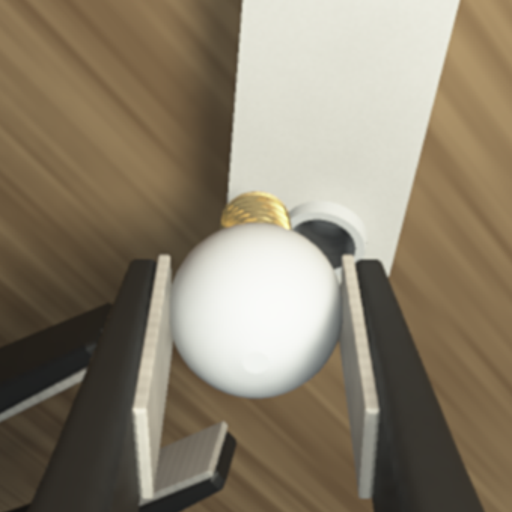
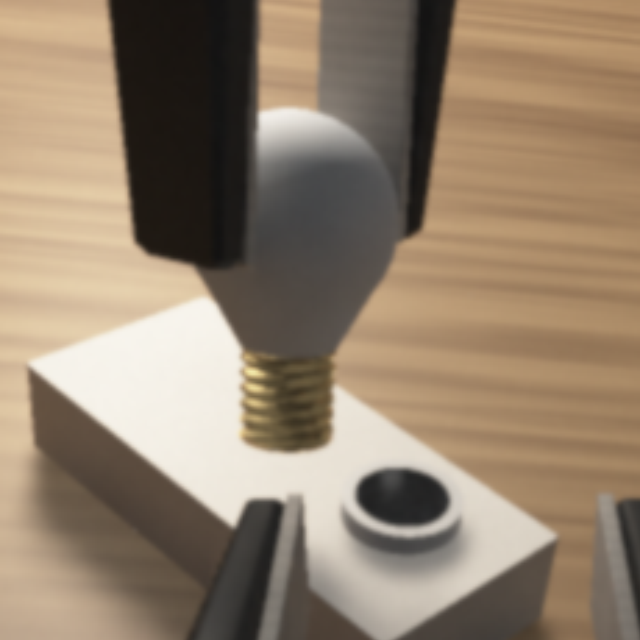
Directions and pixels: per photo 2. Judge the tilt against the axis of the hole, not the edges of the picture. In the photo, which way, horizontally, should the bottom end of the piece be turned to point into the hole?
Left
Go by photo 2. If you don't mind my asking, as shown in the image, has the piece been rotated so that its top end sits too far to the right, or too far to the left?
Its top end sits 2° too far to the left.
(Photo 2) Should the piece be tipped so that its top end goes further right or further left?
right
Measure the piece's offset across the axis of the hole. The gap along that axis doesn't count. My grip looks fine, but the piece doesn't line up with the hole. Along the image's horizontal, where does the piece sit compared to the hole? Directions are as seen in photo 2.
To the left of it.
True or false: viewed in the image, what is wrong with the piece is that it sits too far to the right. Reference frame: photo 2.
False
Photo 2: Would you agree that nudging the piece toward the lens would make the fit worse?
Yes
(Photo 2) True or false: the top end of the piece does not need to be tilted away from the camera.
True
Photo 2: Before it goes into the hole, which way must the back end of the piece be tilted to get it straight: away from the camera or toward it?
The back end must be tilted 18° toward the camera.
